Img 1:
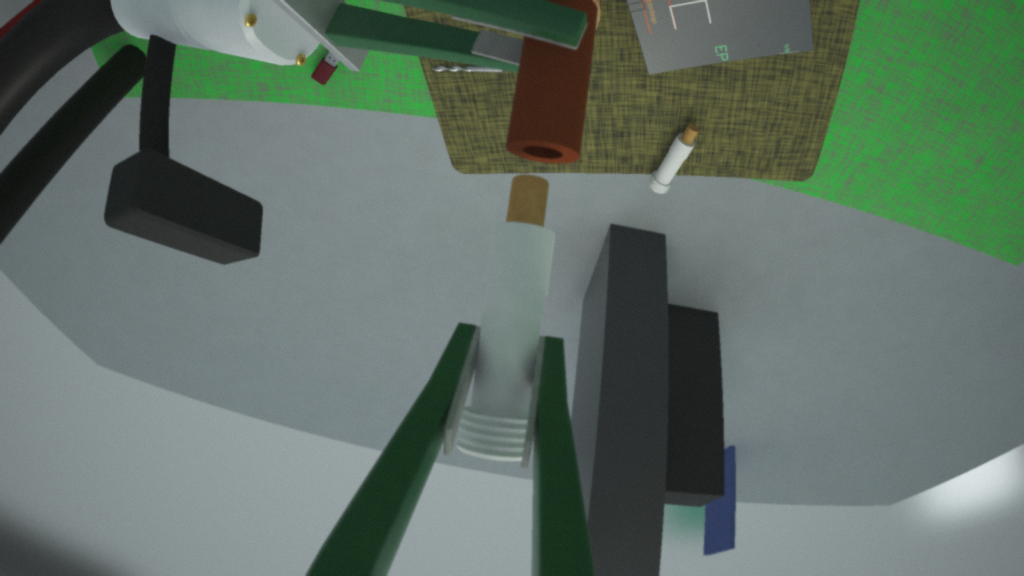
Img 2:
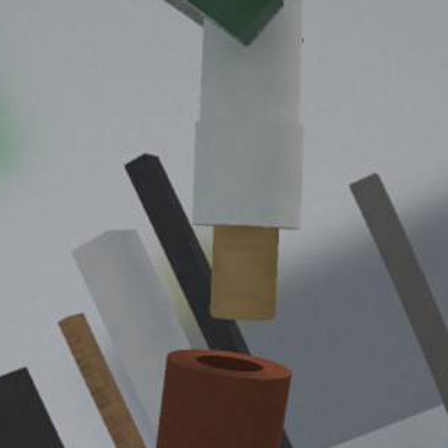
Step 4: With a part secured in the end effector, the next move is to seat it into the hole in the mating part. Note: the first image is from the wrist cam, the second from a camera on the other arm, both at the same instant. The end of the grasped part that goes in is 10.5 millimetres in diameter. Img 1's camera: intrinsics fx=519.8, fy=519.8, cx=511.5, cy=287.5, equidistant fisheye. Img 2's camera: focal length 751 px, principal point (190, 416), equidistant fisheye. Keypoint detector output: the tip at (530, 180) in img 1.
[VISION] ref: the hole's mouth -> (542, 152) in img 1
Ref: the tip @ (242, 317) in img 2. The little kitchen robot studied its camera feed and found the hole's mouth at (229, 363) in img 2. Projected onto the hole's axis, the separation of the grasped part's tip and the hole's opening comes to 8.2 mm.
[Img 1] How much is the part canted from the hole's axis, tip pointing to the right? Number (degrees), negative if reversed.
-1
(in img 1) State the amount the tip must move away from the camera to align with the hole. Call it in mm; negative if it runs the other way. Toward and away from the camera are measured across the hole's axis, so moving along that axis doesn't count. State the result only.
-2
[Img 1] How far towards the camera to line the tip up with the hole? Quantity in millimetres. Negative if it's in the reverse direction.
2
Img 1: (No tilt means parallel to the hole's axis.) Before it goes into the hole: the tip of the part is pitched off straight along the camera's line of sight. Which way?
Away from the lens
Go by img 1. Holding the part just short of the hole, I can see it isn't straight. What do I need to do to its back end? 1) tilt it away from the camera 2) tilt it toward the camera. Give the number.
1
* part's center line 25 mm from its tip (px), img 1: (518, 267)
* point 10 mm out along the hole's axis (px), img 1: (537, 186)
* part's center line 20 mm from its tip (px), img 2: (247, 193)
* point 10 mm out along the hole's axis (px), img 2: (238, 303)
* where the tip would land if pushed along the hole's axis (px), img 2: (235, 366)
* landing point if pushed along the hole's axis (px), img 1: (534, 153)
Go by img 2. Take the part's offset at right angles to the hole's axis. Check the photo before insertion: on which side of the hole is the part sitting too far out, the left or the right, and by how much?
The right, 1 mm
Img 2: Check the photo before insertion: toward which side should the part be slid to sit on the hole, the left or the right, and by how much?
The left, 1 mm
